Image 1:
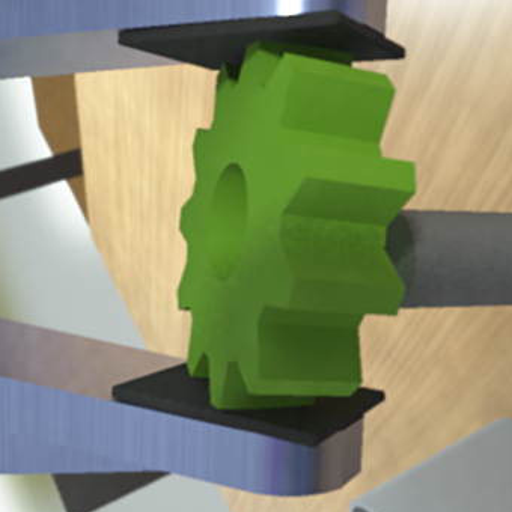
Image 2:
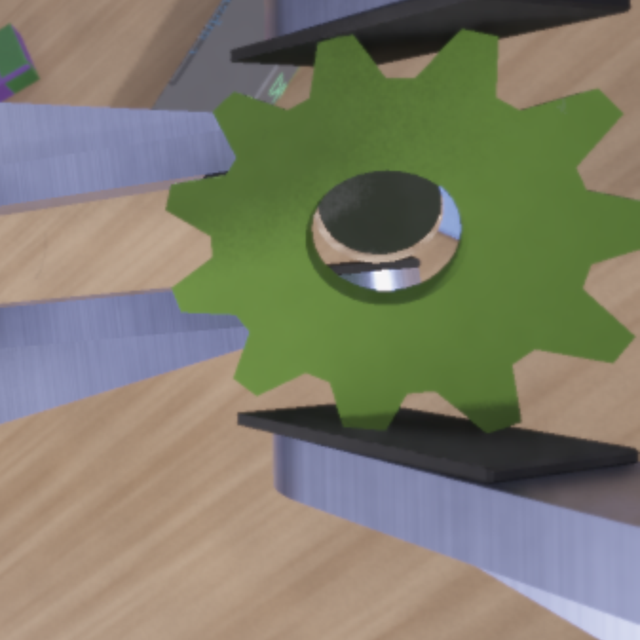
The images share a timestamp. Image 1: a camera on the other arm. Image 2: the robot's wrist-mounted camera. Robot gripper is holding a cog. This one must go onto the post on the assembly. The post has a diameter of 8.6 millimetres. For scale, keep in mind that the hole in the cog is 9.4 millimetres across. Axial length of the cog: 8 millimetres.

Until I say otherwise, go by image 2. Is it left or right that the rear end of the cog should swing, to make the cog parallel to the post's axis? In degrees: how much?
right, 1°

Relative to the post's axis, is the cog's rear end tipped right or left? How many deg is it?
left, 1°

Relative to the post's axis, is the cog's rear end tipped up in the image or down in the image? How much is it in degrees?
down, 5°

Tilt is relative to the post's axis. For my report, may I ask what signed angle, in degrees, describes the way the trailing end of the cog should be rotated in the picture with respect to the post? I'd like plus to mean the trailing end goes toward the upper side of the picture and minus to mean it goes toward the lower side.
+5°

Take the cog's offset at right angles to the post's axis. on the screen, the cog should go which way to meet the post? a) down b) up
b

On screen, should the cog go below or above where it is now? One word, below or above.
above
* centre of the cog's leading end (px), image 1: [315, 232]
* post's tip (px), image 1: [388, 259]
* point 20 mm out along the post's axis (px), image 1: [157, 259]
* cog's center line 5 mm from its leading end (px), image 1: [259, 225]
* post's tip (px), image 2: [378, 202]
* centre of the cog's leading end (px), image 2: [383, 228]
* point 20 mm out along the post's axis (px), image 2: [380, 193]
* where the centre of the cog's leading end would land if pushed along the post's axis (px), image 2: [382, 229]
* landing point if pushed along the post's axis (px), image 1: [388, 233]
